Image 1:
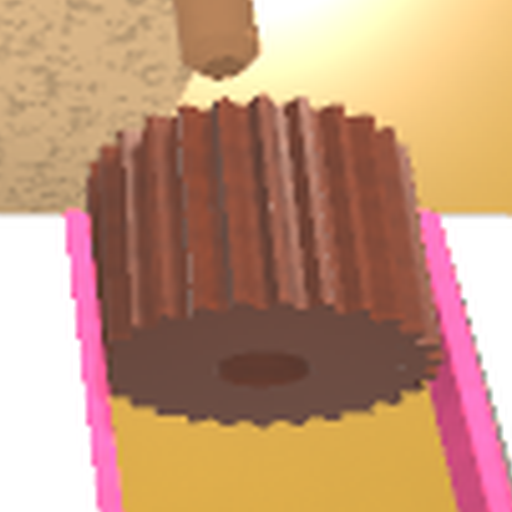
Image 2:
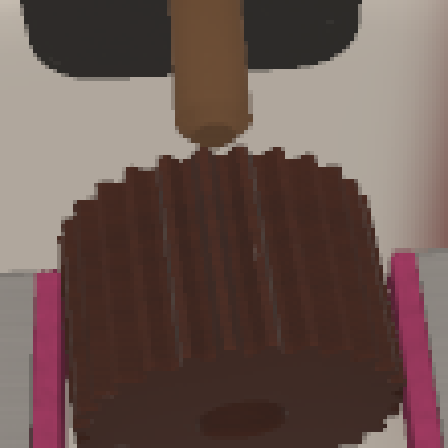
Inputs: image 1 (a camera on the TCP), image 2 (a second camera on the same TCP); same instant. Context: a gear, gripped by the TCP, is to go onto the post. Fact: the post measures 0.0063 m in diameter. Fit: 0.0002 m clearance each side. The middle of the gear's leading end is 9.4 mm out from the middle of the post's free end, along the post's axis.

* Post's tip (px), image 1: [223, 68]
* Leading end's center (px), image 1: [244, 176]
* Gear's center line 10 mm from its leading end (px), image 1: [255, 297]
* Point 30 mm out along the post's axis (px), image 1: [283, 436]
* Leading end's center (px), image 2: [214, 232]
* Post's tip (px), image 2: [214, 136]
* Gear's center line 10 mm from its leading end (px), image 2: [231, 350]
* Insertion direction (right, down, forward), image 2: [-0.11, -0.75, 0.65]
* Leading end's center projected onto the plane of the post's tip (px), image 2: [207, 131]
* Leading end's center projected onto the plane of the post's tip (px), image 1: [227, 73]
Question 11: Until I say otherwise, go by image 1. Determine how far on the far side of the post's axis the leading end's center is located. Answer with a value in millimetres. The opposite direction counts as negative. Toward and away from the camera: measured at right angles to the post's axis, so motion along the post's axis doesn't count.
0.8
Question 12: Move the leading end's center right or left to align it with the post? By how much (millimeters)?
Left, 0.2 mm
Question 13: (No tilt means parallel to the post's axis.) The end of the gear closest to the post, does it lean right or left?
It leans right.
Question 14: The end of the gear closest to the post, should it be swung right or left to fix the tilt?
It should be swung left.
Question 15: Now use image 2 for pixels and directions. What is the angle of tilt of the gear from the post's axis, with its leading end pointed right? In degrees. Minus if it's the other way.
-3
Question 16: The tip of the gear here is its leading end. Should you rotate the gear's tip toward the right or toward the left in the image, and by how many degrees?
Toward the right, 3°
